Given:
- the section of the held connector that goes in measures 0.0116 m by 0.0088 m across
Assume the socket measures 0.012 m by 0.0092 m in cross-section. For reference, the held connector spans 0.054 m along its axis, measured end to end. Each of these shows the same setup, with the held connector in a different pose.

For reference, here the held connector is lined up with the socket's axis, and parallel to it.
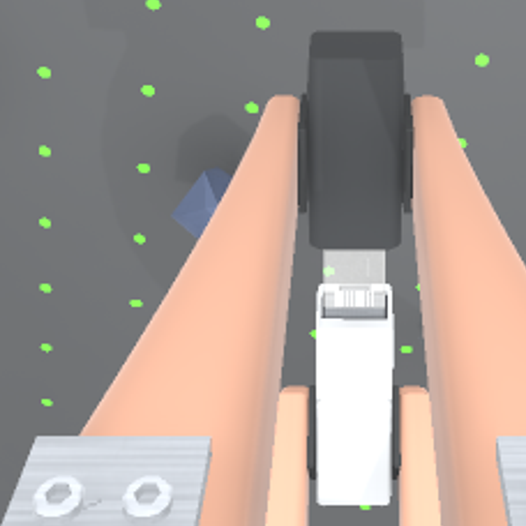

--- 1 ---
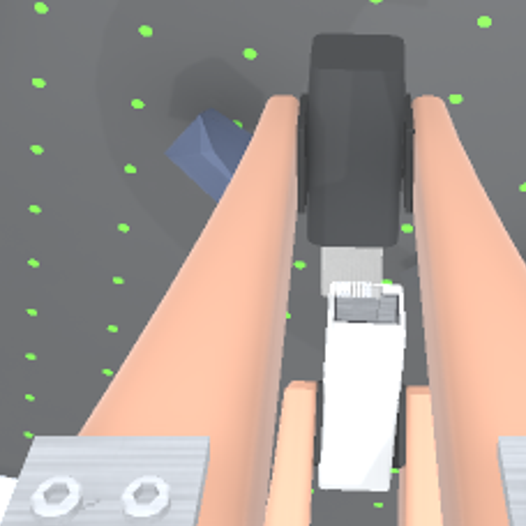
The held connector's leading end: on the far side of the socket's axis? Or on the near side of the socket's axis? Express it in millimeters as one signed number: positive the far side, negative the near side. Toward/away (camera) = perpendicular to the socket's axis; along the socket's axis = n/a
3.4
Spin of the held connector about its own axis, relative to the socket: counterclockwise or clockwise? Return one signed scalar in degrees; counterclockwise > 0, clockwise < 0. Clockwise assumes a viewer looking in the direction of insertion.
-1
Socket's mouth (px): [366, 308]

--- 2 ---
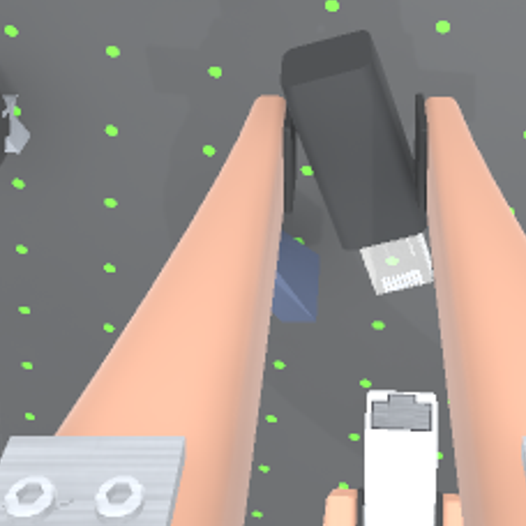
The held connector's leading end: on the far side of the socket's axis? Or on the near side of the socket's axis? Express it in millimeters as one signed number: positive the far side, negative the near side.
0.1
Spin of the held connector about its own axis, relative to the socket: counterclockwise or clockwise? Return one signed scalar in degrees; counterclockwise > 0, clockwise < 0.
3
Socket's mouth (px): [401, 415]

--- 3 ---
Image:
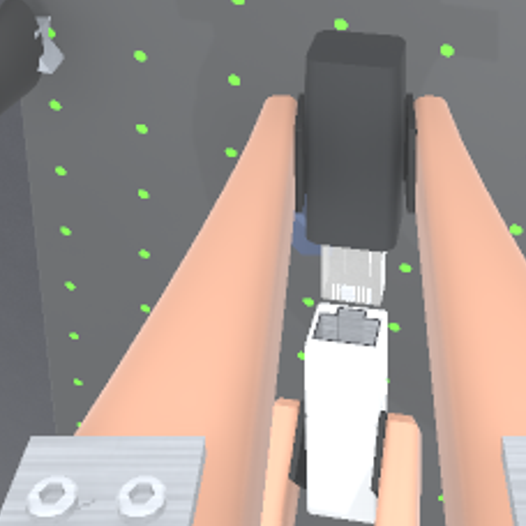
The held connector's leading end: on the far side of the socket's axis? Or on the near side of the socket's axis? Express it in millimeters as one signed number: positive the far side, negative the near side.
-0.9
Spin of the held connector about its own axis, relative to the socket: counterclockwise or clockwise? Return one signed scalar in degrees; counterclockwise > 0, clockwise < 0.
0
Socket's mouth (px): [347, 329]

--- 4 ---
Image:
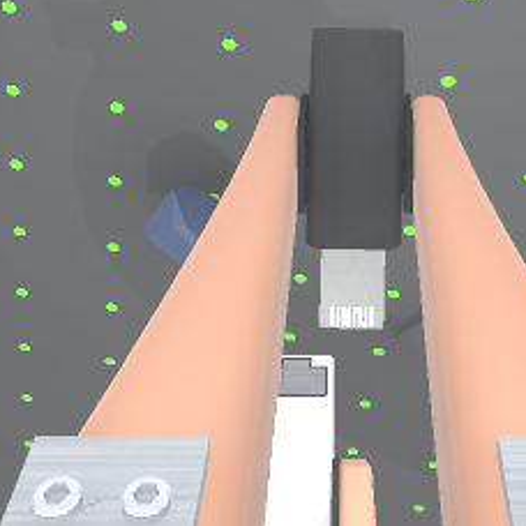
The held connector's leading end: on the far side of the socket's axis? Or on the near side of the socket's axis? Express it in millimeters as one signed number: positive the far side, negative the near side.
-7.5
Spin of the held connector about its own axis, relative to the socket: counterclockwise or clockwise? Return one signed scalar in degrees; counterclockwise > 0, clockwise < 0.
0
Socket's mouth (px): [295, 380]

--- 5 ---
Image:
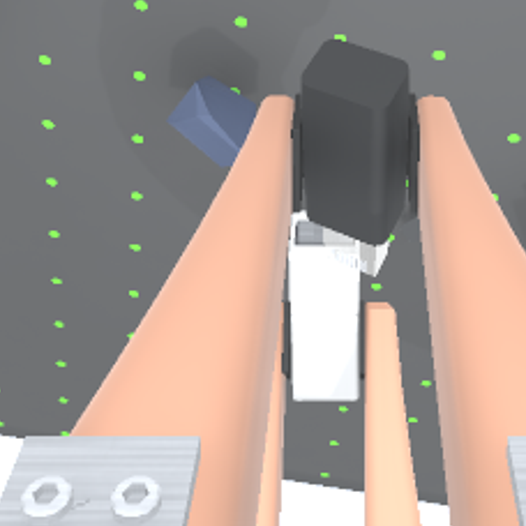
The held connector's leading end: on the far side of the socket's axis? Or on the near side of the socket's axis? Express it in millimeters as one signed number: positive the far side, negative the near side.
-8.2
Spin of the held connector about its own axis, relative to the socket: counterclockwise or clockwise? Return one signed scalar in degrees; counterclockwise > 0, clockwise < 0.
-25
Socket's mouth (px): [325, 232]

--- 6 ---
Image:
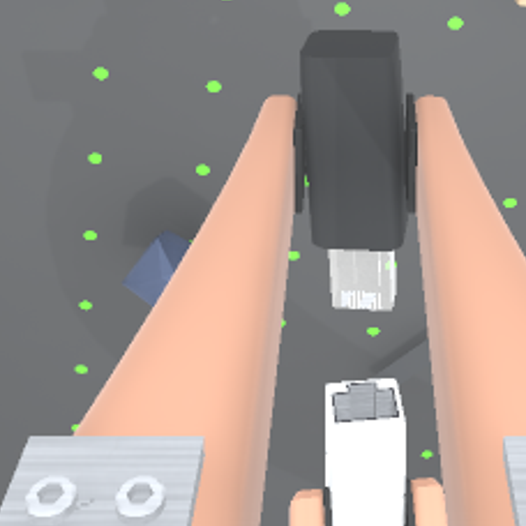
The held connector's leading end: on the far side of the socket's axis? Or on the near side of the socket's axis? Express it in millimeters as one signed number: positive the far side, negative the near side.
1.5
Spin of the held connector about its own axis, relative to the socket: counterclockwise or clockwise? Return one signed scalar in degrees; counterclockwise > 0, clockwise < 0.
-16
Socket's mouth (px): [364, 405]

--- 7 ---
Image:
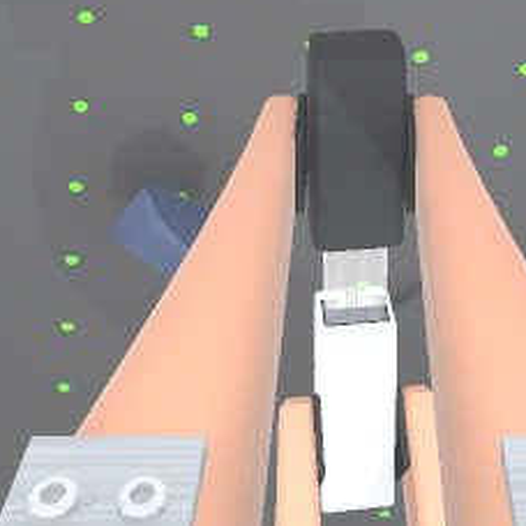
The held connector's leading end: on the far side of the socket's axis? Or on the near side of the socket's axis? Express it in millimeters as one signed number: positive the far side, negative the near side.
0.1
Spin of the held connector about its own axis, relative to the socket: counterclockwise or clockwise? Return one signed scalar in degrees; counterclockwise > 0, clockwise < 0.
0
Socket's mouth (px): [354, 310]
